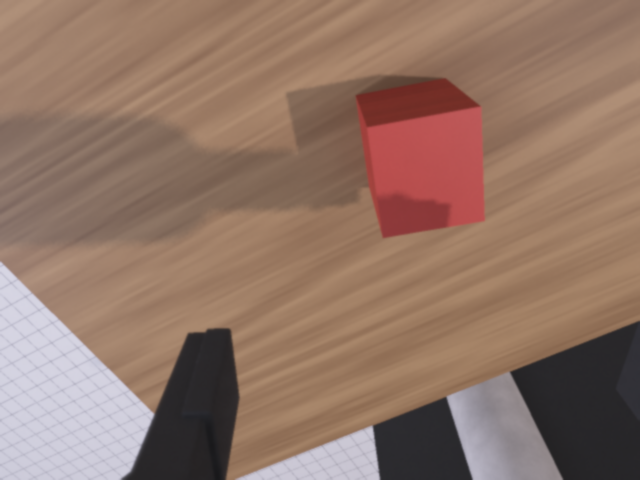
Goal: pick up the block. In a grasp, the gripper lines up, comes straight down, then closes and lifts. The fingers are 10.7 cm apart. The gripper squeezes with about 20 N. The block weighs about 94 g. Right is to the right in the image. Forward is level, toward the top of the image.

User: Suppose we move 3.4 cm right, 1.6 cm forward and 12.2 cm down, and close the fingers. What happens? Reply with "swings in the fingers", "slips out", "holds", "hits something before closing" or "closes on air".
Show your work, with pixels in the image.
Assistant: Open fingertips: (339, 159) and (564, 154)
Their height above the table: 0.7 cm
Way in: clear.
The fingers overlap it by 4.7 cm from their tips.
Width at the pads: 4.2 cm
Once gripped, the pads press on it head-on.
Weight: about 94 g
Center of mass: (415, 153), 0.9 cm horizontally from the middle of where it's gripped
The pads can hold that.
Answer: holds

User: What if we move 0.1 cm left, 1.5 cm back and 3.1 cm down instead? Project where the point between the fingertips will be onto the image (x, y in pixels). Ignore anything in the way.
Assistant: (404, 331)

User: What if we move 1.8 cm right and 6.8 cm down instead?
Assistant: (441, 241)

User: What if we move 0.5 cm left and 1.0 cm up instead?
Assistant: (420, 386)

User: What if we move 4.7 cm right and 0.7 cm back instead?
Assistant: (596, 376)

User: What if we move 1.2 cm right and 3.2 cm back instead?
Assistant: (461, 440)

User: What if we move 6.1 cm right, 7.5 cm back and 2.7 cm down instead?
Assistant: (550, 455)

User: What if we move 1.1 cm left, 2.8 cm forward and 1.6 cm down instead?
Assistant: (389, 241)
